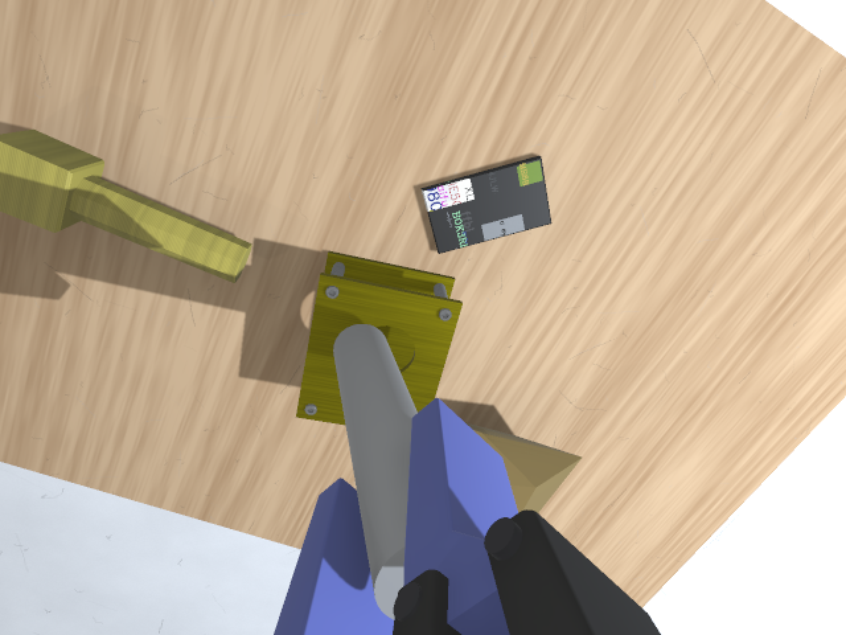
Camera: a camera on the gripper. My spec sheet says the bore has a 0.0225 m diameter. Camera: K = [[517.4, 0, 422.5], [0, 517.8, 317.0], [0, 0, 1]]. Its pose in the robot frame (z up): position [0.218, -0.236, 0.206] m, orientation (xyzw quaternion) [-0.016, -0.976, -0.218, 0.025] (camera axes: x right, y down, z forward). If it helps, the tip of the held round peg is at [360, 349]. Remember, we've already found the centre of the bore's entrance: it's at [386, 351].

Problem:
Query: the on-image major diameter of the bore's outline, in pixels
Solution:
57 px
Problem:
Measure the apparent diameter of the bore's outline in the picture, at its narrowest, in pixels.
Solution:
50 px
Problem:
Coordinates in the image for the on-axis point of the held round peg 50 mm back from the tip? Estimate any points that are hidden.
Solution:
[381, 419]
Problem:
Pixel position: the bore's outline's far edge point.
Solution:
[384, 376]
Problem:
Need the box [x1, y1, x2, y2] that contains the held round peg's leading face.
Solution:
[333, 323, 387, 373]
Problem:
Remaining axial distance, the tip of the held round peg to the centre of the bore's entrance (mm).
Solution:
10 mm
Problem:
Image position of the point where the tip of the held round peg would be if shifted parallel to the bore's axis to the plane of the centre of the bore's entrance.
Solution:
[362, 337]
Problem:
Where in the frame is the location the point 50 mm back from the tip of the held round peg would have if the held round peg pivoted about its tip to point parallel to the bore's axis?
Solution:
[351, 434]
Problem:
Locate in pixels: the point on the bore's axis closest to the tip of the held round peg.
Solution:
[386, 364]
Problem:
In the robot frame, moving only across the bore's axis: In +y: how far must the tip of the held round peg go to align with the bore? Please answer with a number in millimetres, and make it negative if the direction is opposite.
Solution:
7
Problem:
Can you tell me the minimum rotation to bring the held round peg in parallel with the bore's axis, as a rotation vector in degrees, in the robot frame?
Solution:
[-5, 10, 0]
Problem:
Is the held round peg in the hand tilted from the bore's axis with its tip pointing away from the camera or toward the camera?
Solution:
away
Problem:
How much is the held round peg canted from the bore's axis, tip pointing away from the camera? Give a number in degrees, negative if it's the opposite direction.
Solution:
6
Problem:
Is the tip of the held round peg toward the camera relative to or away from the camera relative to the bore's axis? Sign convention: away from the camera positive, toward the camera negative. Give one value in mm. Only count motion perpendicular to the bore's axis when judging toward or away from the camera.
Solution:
-6
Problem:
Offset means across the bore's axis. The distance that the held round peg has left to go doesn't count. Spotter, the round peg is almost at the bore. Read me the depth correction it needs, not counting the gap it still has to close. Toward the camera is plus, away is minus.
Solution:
-6 mm
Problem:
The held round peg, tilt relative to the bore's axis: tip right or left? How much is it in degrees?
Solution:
left, 9°
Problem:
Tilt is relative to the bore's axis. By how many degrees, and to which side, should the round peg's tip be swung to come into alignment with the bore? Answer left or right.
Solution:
9 degrees, right
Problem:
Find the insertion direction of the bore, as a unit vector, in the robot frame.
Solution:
[0.00, 0.00, -1.00]
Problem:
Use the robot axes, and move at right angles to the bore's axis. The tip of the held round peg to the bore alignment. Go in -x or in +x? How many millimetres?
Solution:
-x, 9 mm
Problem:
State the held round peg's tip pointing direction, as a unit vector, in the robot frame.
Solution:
[0.17, 0.08, -0.98]
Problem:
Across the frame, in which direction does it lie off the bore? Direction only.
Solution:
left
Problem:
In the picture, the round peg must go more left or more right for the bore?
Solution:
More right
